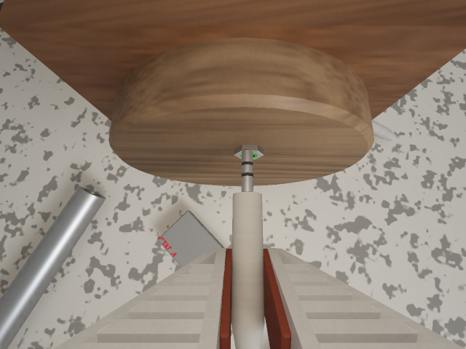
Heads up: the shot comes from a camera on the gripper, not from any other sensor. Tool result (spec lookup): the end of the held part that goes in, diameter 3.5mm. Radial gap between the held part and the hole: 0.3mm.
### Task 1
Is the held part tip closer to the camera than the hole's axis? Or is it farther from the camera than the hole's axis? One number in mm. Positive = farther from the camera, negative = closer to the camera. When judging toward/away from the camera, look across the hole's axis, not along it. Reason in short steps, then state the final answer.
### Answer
Tip at (247, 150), hole at (249, 155)
Gap along the axis ≈ 0.2 mm
Pushed straight in, it lands at (247, 149)
Its miss has a component of 6.1 px closer to the camera
Scale that way ≈ 1.02 px/mm
Offset = 6.1 / 1.02 = 6.0 mm
Answer: -6.0
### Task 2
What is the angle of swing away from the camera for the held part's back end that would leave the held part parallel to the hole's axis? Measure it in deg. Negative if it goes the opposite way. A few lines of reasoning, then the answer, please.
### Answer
Tip at (247, 150)
50 mm back along its center line: (247, 336)
If it were straight, that would be at (248, 333)
The difference has a component of 3.3 px closer to the camera
At about 2.0 px/mm, that's 3.3 / 2.0 = 1.6 mm
Its back end leans asin(1.6 / 50) = 2° that way, so its tip points farther from the camera
Answer: 2
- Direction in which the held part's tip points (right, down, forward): [0.01, -0.97, 0.26]
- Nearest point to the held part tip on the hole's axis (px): (249, 156)
